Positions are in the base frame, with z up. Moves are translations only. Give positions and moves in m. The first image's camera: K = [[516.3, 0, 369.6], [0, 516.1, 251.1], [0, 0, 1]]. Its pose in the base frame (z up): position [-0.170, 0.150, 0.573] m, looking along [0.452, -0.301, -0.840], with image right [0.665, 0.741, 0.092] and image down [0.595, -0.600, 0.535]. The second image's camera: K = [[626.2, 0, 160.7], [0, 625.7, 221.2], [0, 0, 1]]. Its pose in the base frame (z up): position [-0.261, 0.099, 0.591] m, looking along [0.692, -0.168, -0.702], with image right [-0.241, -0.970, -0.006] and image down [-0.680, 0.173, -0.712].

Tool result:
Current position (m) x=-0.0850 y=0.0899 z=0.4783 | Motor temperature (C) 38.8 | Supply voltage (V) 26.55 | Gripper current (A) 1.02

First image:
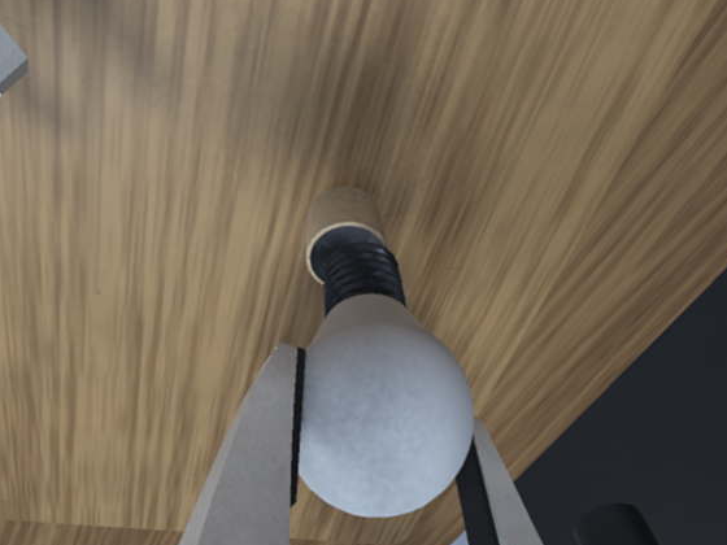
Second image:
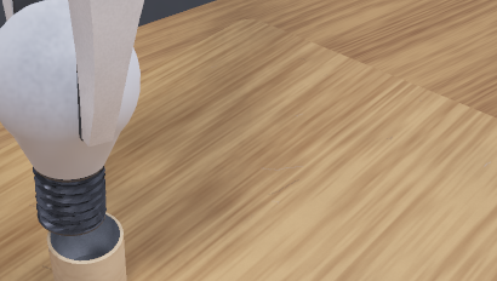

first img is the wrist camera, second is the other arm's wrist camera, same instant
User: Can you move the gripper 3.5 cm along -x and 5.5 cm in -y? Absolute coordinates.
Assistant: x=-0.1200 y=0.0349 z=0.4783
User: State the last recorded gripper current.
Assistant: 1.02 A
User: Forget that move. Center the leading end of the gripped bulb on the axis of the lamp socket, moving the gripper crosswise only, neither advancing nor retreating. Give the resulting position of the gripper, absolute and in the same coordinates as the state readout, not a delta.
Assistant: x=-0.0868 y=0.0861 z=0.4783
